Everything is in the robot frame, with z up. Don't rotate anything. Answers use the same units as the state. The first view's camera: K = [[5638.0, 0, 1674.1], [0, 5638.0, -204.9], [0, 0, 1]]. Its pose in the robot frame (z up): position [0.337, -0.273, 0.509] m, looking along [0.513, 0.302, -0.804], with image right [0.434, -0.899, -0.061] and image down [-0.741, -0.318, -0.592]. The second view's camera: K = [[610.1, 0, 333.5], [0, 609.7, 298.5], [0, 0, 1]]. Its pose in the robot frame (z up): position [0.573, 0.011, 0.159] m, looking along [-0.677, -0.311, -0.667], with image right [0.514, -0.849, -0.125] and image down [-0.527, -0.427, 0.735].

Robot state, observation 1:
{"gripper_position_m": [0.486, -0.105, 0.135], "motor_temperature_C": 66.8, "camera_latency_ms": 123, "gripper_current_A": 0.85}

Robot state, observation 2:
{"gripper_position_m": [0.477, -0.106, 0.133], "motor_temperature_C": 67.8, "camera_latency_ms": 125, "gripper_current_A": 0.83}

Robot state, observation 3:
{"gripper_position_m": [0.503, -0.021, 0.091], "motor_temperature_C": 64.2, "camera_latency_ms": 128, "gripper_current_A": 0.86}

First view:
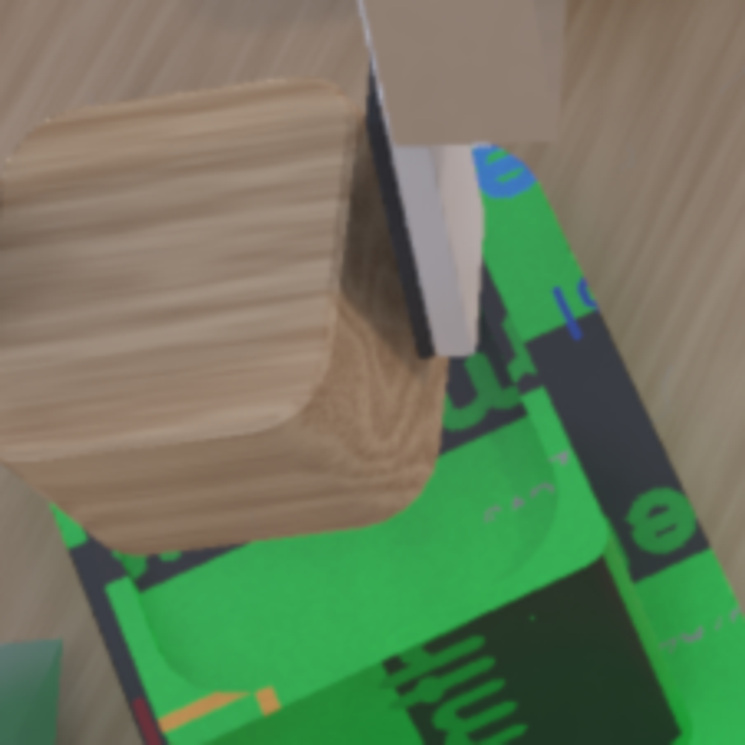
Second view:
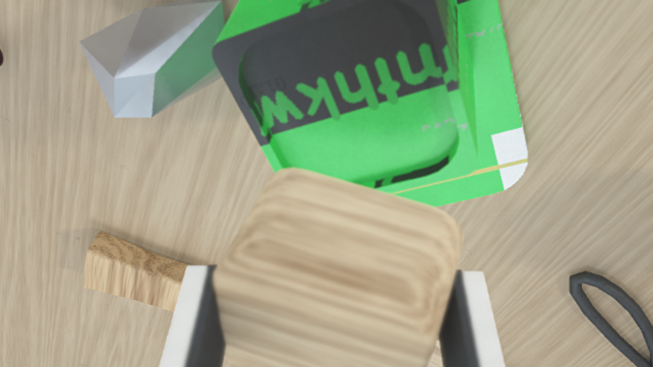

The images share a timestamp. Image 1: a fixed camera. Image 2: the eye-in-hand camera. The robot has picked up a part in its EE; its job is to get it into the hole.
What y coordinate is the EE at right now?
-0.021 m
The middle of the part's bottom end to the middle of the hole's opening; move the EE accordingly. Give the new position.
[0.508, -0.012, 0.058]
